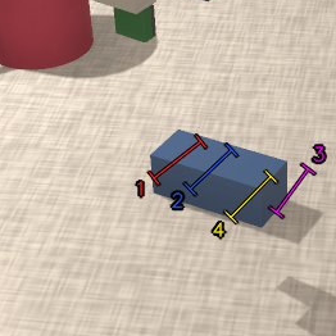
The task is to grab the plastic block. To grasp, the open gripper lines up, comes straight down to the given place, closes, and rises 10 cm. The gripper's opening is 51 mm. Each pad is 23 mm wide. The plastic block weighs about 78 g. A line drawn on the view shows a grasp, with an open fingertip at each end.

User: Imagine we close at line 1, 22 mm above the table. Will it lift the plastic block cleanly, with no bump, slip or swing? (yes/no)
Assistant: yes
